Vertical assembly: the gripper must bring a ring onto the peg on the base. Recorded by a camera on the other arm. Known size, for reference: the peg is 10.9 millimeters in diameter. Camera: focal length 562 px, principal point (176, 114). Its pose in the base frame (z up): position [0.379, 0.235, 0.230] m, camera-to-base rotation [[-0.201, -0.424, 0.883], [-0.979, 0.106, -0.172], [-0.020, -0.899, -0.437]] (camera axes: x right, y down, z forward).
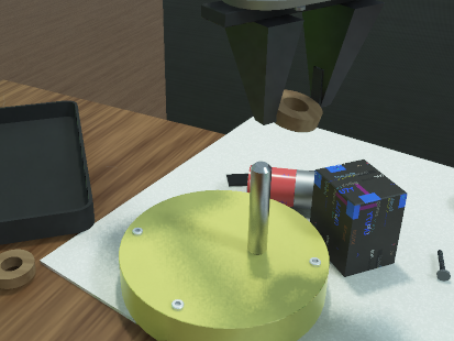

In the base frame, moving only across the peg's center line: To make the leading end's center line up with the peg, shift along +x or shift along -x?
+x
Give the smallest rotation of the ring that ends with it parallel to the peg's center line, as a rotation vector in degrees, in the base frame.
[-11, 9, 0]
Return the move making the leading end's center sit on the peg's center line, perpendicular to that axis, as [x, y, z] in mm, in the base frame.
[6.3, 11.6, 0.0]
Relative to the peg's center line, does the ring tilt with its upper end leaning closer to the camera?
Yes
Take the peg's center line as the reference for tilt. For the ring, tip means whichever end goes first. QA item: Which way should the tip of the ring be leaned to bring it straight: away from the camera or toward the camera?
The tip should be leaned 5° toward the camera.
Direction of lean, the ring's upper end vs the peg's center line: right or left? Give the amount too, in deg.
Right, 14°
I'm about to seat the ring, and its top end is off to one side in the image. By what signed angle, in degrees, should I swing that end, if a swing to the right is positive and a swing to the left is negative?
-14°
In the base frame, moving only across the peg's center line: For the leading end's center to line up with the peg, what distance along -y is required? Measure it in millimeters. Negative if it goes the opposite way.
-11.6
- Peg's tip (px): (261, 164)
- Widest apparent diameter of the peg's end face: 13 px
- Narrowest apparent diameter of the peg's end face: 7 px
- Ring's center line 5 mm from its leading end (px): (294, 108)
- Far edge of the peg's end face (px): (261, 161)
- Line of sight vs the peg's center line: 59°
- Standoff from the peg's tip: 29.2 mm
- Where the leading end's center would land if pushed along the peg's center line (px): (287, 168)
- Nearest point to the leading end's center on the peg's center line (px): (264, 114)
